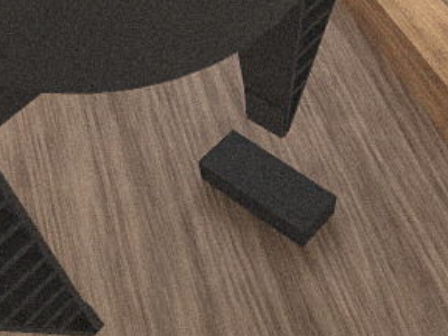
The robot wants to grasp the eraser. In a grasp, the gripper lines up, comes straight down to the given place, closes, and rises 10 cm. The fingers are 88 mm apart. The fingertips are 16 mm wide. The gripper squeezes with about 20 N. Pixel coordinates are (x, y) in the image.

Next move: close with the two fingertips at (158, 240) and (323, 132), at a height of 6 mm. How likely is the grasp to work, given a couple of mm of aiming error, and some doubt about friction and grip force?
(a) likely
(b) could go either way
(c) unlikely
a
